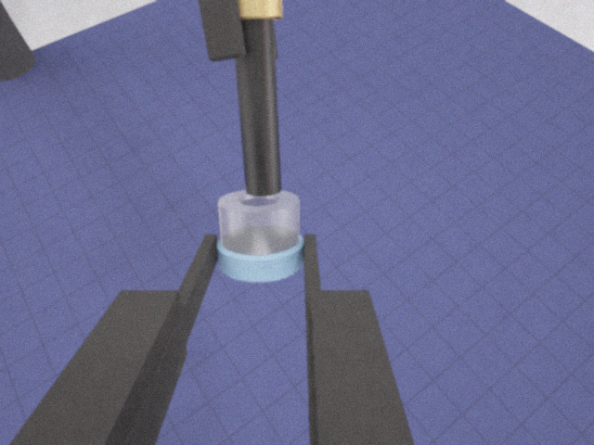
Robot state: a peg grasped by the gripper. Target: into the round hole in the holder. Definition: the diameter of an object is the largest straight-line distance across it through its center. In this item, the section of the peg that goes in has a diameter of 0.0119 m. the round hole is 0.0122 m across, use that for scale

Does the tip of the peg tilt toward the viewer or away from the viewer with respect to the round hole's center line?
away
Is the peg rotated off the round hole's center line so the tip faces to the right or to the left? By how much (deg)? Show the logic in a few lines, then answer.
Tip at (263, 190)
50 mm back along its center line: (252, 22)
If it were straight, that would be at (257, 23)
The difference has a component of 5.0 px to the left
At about 3.51 px/mm, that's 5.0 / 3.51 = 1.4 mm
Its back end leans asin(1.4 / 50) = 2° that way, so its tip points to the right
Answer: 2° right
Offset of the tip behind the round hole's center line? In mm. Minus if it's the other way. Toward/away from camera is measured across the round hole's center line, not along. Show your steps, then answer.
Tip at (263, 190), round hole at (258, 199)
Gap along the axis ≈ 3.8 mm
Pushed straight in, it lands at (264, 201)
Its miss has a component of 2.1 px toward the viewer
Scale that way ≈ 0.86 px/mm
Offset = 2.1 / 0.86 = 2.4 mm
Answer: -2.4
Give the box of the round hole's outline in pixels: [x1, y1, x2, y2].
[240, 194, 276, 205]
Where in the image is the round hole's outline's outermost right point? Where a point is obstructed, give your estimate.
(276, 199)
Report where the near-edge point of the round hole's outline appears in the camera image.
(259, 204)
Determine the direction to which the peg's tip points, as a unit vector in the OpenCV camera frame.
[0.03, 0.92, 0.39]
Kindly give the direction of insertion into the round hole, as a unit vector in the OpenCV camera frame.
[0.01, 0.94, 0.34]
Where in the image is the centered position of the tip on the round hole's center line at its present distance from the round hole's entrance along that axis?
(258, 188)
